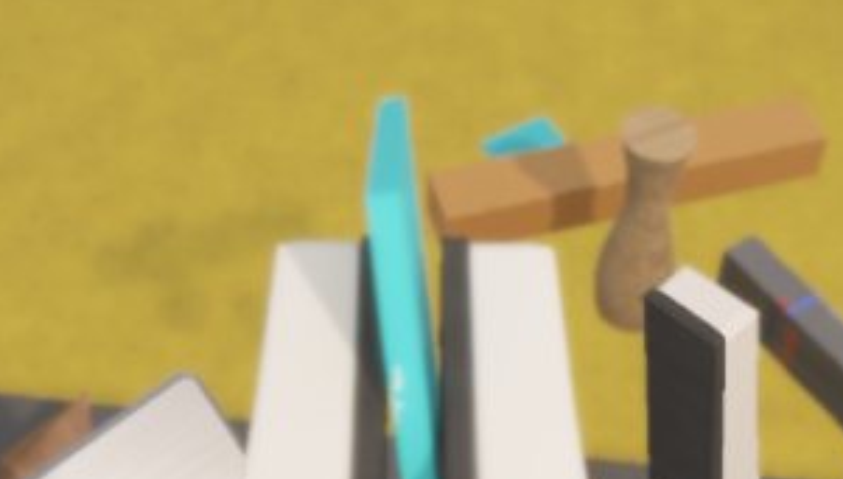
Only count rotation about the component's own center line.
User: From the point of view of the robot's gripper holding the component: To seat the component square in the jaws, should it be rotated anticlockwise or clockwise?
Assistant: Clockwise
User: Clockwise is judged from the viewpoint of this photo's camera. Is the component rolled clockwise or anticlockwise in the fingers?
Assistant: Anticlockwise
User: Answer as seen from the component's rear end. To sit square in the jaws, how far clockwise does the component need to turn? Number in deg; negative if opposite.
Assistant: 7
